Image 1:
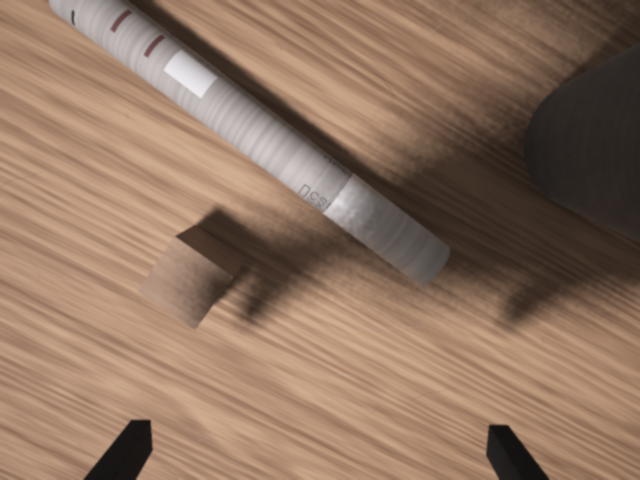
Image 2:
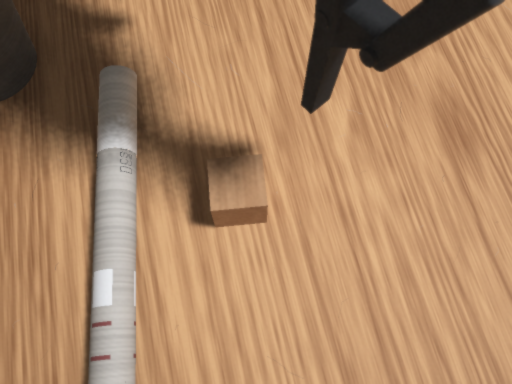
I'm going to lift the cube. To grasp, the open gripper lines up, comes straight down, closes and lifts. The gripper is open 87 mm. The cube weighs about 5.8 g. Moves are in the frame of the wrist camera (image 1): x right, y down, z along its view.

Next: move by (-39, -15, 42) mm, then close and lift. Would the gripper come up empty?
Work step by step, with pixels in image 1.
Open fingertips: (86, 340) and (331, 343)
Their height above the table: 5 mm
Way in: clear.
Between the pads: nothing. They close 7 mm to the side of it.
Answer: Yes

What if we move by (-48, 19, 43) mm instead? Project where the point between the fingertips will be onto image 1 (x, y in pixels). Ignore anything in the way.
(185, 437)

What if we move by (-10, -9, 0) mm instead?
(279, 402)

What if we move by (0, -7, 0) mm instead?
(319, 411)
